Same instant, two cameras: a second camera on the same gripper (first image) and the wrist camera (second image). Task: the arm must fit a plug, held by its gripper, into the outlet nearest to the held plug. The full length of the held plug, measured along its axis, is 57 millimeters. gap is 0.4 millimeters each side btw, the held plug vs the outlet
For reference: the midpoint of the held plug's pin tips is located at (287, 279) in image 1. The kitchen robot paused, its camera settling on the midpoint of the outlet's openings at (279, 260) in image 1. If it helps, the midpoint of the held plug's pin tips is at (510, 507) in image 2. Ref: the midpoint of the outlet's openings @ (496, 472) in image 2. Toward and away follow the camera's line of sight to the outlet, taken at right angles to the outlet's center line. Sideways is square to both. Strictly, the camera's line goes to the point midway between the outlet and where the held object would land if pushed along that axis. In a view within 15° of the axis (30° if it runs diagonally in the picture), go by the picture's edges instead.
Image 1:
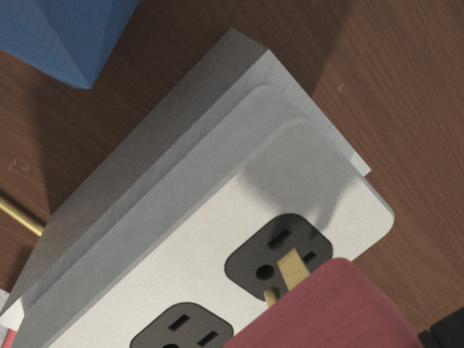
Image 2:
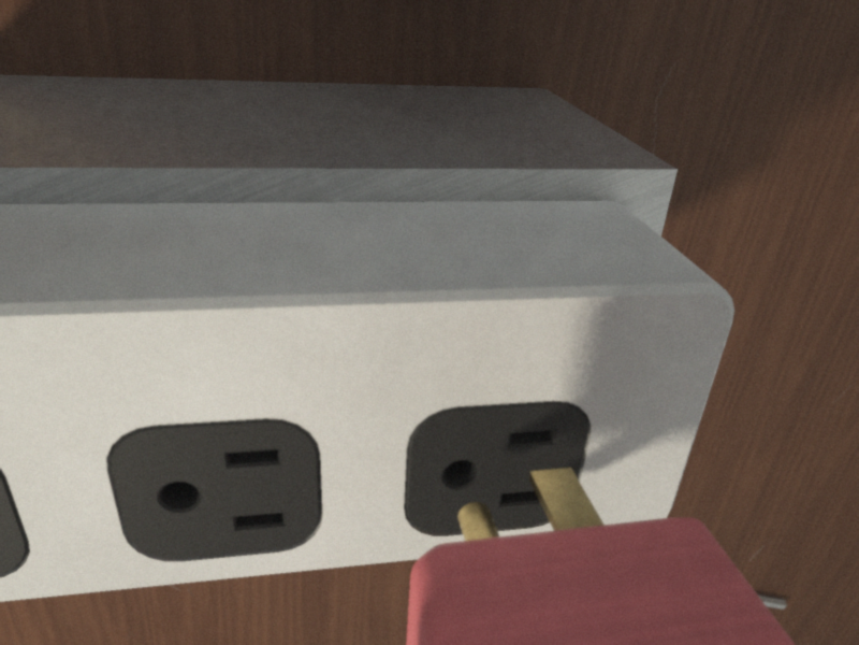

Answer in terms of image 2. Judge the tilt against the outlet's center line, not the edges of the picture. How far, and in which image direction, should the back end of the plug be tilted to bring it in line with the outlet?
2° to the left
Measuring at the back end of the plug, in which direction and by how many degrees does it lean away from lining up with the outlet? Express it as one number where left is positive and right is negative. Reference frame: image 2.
-2°
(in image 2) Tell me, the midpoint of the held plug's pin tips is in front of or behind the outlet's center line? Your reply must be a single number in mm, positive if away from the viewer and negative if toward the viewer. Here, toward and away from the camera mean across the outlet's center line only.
-0.2
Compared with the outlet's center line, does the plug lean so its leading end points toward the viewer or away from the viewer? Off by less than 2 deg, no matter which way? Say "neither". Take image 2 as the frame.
neither
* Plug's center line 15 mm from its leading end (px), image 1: (305, 321)
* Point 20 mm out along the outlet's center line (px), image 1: (301, 313)
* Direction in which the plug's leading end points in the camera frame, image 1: [-0.15, -0.41, 0.90]
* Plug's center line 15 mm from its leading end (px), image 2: (545, 590)
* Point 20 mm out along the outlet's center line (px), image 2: (535, 575)
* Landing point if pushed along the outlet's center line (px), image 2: (497, 471)
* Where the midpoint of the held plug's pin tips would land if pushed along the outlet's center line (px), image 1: (279, 260)
